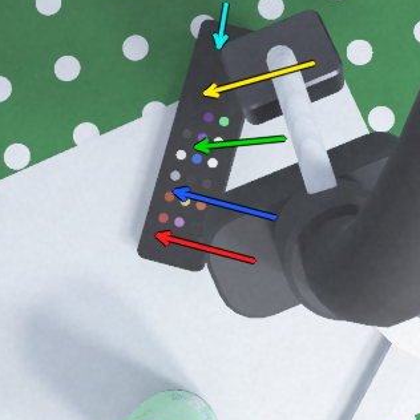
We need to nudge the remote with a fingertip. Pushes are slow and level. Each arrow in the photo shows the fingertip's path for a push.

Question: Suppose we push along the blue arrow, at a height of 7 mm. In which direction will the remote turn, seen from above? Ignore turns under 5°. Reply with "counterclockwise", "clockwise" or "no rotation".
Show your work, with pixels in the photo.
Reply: The push goes from (274, 217) to (175, 191).
In the photo, it goes mostly left.
The center of mass is at (202, 145).
The push's line passes below the center of mass.
Pushing left, below the center of mass, turns it clockwise.
Answer: clockwise
